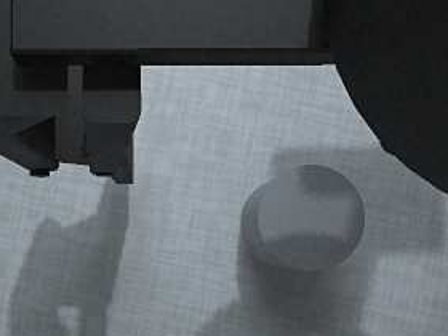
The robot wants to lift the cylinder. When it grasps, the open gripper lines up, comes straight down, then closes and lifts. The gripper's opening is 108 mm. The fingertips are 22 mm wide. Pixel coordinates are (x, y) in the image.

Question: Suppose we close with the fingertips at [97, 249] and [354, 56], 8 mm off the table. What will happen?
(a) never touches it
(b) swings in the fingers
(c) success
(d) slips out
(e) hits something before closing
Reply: a
